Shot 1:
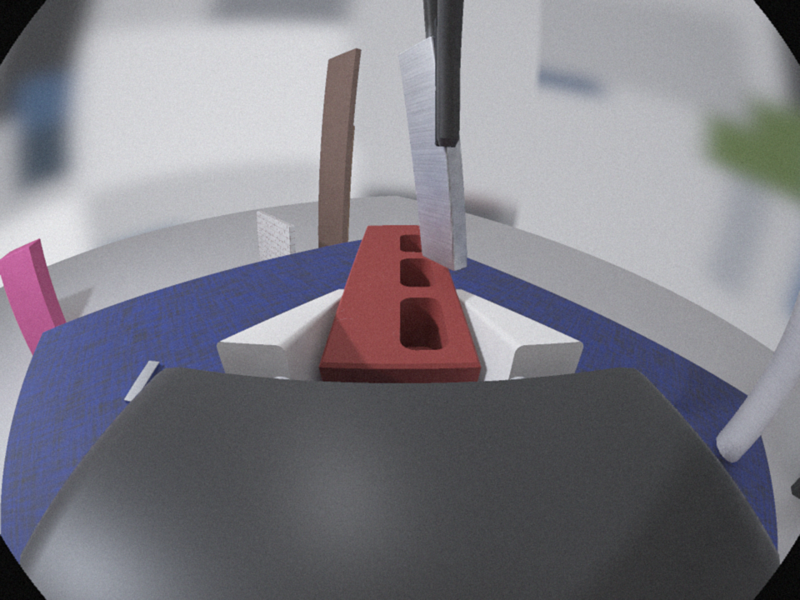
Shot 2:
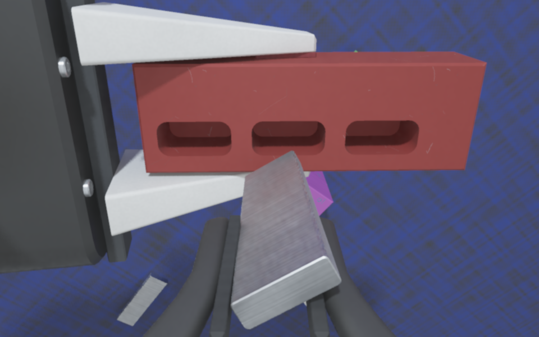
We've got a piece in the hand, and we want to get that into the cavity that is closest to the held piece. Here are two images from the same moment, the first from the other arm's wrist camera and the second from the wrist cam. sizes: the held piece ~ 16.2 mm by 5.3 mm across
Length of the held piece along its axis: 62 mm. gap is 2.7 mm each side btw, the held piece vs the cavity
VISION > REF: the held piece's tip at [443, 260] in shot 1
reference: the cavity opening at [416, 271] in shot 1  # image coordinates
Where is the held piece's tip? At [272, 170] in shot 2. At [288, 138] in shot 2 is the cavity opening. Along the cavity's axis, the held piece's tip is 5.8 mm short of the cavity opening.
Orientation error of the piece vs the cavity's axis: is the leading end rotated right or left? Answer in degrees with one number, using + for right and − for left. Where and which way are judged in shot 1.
+7
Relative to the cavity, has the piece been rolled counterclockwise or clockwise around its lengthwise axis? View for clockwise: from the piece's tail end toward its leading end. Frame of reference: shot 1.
Counterclockwise
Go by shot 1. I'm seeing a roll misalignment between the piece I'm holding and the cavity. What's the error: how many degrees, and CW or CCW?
29° CCW
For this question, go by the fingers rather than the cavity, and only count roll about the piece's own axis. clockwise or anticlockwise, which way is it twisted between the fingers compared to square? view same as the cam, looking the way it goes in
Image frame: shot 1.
anticlockwise
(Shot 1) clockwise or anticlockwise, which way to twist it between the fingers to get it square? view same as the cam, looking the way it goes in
clockwise
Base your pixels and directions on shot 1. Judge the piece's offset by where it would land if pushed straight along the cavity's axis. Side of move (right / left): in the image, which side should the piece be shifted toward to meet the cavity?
Left
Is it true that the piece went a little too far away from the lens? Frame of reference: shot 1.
No
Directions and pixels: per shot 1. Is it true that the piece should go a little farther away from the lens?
Yes
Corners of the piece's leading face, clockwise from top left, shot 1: [421, 255], [435, 251], [468, 266], [454, 271]
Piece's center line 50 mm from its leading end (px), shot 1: [427, 87]
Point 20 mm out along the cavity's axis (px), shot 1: [418, 209]
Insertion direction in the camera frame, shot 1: [0.00, 0.86, 0.51]
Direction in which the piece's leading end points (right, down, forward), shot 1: [0.12, 0.86, 0.50]
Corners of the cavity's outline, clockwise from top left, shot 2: [251, 121], [326, 120], [324, 155], [252, 155]
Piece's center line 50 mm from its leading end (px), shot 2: [281, 254]
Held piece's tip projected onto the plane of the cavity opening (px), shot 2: [272, 163]
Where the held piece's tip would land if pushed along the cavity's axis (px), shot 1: [442, 277]
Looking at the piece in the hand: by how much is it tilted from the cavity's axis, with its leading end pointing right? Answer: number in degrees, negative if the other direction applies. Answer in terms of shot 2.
-1
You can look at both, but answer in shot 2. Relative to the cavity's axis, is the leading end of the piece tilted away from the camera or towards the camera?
Away
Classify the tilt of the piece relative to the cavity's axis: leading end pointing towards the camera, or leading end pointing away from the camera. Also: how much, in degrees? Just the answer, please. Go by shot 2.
Away, 7°
